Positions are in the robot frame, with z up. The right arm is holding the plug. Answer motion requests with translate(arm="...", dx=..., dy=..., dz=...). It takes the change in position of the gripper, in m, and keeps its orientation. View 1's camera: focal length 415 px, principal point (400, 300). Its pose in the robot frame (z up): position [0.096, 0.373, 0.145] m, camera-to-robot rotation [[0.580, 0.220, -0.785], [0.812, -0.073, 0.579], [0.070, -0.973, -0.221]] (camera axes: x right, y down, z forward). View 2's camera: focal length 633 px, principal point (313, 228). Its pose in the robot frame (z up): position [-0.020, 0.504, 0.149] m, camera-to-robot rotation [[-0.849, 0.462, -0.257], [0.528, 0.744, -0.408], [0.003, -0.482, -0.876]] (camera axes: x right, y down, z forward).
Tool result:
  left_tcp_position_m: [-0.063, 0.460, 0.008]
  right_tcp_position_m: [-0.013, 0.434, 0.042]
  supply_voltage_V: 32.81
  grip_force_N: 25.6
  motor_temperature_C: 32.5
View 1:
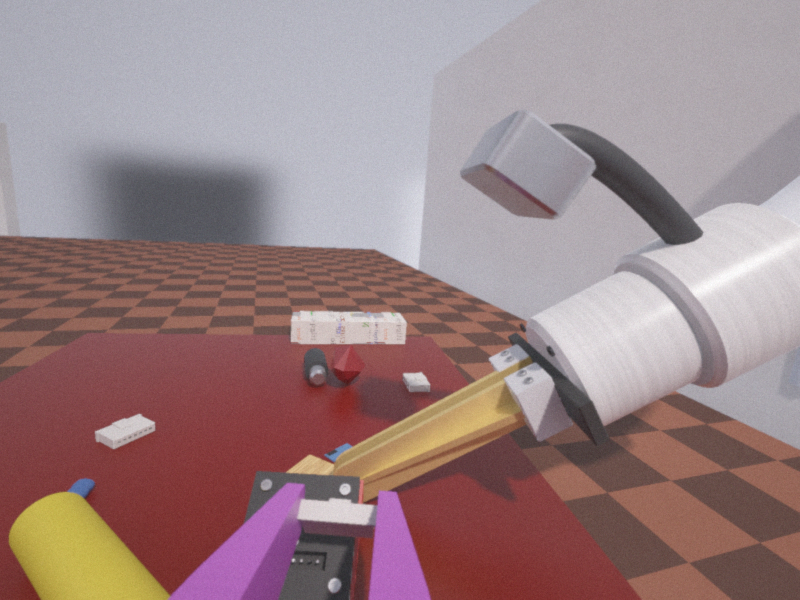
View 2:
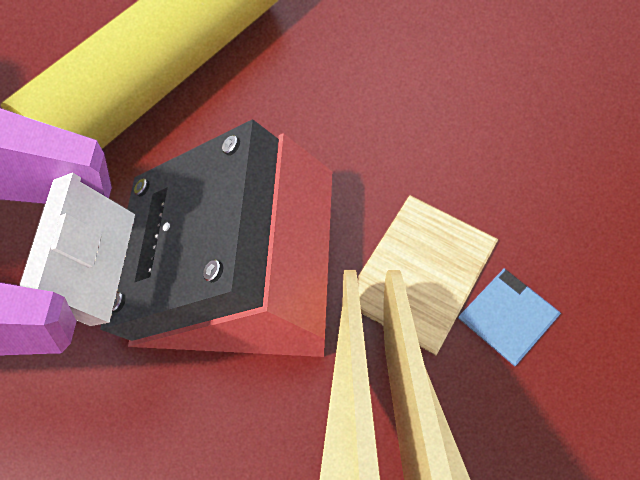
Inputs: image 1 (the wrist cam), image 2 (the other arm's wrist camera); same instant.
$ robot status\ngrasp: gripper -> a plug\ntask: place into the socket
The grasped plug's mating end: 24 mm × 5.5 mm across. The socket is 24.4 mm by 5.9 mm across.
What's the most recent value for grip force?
25.6 N

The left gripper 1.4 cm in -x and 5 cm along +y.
translate(arm="left", dx=-0.014, dy=0.050, dz=0.000)

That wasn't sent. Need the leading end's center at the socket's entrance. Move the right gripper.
translate(arm="right", dx=-0.011, dy=-0.013, dz=-0.016)
